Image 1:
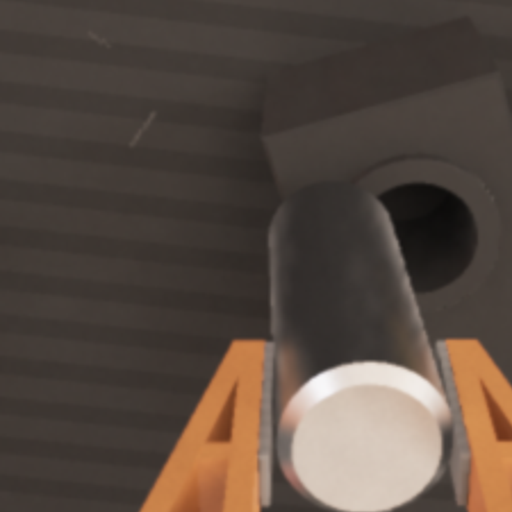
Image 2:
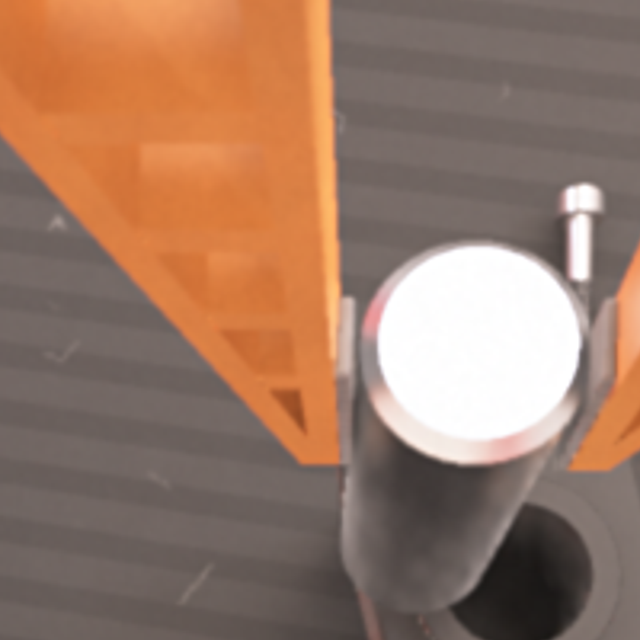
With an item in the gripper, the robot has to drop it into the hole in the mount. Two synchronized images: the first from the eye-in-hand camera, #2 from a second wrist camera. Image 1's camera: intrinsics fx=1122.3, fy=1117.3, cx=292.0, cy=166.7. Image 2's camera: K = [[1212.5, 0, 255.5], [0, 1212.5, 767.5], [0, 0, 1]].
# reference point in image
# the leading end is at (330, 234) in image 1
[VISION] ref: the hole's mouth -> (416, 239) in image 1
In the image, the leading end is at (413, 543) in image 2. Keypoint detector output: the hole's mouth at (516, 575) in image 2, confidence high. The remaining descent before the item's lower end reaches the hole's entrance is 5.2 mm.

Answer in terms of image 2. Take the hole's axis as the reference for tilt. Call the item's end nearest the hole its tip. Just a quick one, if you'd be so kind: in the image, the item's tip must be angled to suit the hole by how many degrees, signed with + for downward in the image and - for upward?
-2.0°

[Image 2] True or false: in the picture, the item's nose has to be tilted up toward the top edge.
True

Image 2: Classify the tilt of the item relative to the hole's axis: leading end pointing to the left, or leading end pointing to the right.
left

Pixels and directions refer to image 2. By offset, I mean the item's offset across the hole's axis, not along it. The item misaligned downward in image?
No

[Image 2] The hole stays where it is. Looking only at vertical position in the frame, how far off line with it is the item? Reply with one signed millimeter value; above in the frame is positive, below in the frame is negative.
+4 mm
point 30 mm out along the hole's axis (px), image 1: (432, 313)
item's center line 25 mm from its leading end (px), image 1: (339, 290)
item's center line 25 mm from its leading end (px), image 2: (429, 494)
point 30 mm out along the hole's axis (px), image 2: (543, 529)
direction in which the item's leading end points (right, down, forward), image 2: [0.04, 0.10, 0.99]
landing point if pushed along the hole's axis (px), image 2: (412, 551)
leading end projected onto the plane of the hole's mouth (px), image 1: (329, 223)
